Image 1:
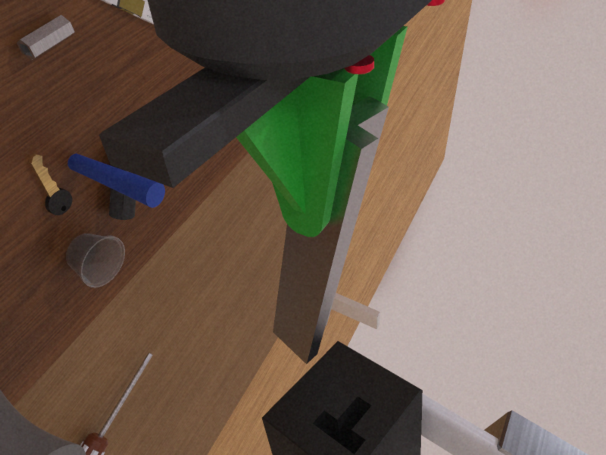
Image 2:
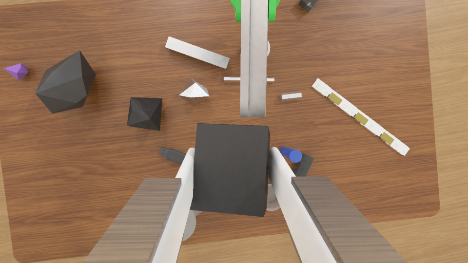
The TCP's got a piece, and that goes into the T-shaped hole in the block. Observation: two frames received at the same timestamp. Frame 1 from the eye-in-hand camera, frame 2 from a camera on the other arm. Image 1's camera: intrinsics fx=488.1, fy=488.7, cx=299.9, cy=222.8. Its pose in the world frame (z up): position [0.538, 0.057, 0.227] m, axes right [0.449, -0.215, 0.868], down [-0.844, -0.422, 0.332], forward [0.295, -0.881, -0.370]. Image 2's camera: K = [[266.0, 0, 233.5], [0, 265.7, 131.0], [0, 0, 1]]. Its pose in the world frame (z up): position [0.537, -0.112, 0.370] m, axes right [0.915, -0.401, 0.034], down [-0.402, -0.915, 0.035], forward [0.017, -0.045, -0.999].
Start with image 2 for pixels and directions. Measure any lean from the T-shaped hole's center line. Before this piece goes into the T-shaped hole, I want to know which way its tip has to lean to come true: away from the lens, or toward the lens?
Toward the lens
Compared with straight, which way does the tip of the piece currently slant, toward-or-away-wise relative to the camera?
Away from the camera
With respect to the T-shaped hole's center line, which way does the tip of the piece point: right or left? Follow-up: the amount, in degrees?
Right, 3°
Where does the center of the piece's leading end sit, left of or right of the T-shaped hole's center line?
Right
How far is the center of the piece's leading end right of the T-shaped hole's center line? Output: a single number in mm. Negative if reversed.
15
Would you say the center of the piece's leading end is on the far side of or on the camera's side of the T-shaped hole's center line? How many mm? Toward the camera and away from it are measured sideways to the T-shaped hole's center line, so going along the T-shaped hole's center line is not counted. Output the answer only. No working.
Far side, 26 mm
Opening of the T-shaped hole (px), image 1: [349, 419]
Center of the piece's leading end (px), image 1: [305, 333]
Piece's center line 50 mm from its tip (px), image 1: [325, 245]
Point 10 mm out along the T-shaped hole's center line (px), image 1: [347, 400]
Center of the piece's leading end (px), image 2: [253, 116]
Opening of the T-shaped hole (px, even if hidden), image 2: [230, 127]
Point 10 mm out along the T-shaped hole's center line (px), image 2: [231, 112]
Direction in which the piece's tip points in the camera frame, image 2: [-0.01, 0.98, 0.18]
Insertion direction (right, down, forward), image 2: [-0.07, 0.99, -0.14]
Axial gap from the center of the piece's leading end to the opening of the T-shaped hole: 13 mm
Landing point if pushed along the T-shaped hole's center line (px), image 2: [252, 134]
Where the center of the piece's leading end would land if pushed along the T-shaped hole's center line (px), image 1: [309, 357]
